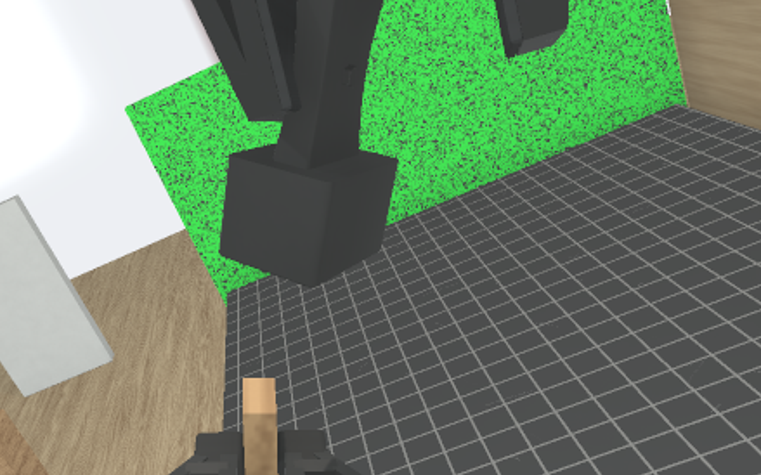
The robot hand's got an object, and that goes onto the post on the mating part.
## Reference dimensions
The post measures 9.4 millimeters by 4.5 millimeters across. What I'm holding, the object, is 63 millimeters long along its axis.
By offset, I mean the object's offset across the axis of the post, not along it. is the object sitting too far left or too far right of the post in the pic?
too far right
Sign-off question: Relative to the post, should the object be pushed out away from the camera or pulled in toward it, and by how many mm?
Out away from the camera, 4.0 mm
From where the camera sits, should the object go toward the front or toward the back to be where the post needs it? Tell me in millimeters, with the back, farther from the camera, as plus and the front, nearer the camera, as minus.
+4.0 mm
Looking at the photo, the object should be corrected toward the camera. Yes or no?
No
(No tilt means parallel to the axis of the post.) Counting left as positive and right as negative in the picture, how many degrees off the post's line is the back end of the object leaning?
-8°
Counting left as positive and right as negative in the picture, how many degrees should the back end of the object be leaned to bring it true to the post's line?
8°
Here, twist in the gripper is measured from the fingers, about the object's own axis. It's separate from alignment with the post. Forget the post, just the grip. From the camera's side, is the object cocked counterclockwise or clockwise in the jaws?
clockwise
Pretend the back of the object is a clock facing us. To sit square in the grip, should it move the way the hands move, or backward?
It should move backward, 19°.
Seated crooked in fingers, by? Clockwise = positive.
+19°
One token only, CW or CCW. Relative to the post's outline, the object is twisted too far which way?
CW
